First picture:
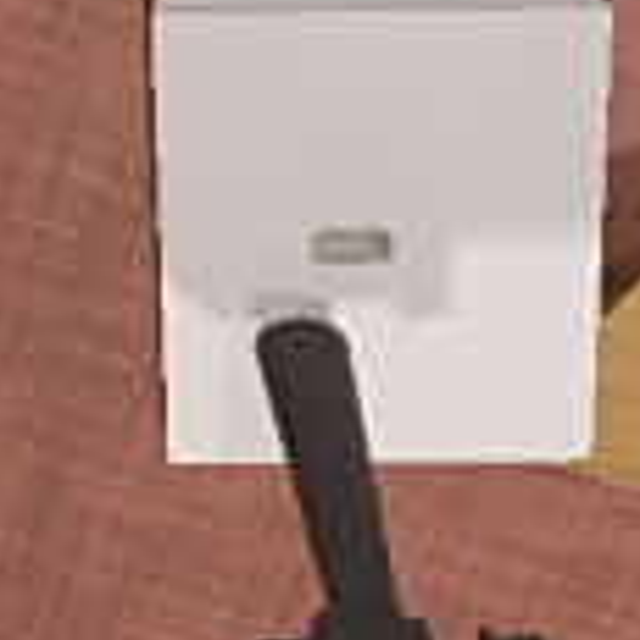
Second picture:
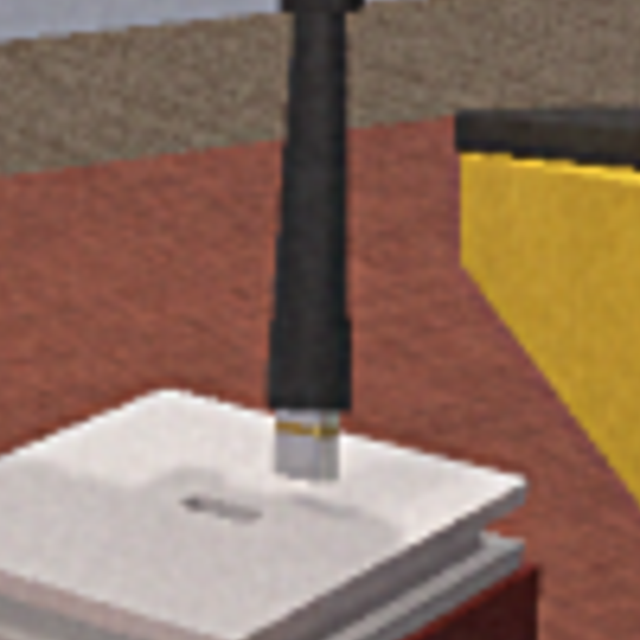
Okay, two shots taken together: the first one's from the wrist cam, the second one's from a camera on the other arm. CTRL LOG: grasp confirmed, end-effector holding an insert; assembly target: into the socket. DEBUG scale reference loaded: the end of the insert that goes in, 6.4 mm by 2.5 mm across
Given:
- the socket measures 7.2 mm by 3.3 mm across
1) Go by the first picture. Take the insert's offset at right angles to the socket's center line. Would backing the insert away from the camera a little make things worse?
Yes
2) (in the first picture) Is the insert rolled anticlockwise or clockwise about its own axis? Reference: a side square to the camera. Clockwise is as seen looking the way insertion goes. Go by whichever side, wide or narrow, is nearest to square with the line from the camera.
Clockwise
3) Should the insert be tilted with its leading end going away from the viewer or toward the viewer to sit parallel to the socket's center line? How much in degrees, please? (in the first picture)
Away, 12°
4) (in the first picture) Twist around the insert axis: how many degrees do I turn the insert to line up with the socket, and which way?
17°, counterclockwise
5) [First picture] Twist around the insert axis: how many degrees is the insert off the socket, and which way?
17°, clockwise
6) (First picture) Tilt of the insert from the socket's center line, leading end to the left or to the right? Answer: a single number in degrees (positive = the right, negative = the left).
-7
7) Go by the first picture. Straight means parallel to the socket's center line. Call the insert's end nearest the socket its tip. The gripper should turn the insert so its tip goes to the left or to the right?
So the tip goes to the right.
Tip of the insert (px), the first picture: [292, 305]
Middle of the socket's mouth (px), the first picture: [351, 246]
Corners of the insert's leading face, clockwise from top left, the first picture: [261, 288], [330, 300], [322, 322], [253, 311]
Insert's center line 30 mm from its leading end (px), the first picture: [348, 542]
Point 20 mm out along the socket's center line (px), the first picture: [359, 349]
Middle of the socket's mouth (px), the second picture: [221, 508]
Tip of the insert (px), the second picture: [305, 478]
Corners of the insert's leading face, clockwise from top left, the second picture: [269, 475], [292, 473], [341, 482], [317, 483]
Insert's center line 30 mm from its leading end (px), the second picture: [316, 118]
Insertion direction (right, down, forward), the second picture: [-0.03, 0.99, 0.17]
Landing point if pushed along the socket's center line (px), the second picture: [304, 508]
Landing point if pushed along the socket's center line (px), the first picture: [291, 292]
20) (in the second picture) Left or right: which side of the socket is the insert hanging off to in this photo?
right
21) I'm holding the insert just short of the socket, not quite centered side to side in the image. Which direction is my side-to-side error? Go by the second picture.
Rightward.
